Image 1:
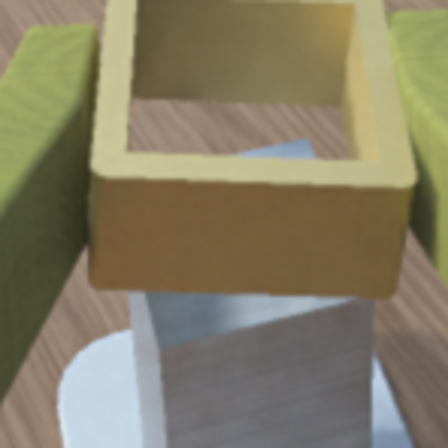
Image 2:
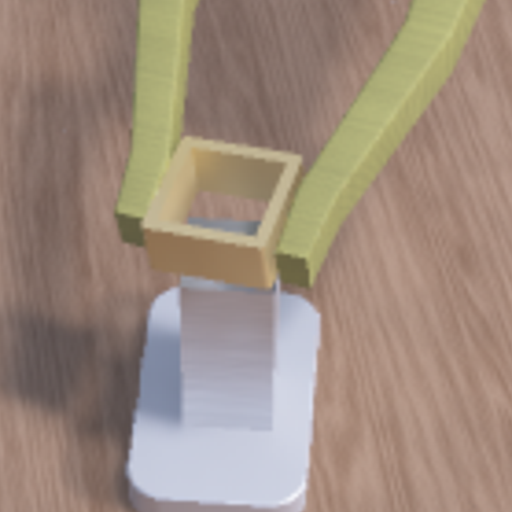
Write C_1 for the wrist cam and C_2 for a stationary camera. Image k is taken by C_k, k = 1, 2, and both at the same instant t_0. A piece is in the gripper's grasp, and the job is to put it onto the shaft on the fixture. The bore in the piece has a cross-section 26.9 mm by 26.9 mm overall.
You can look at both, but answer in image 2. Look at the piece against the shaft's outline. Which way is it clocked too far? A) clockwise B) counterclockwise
A

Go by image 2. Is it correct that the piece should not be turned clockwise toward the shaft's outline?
Yes

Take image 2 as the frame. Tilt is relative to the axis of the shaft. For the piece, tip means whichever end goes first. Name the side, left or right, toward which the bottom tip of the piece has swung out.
right

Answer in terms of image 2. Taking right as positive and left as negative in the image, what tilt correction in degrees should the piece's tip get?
-6°
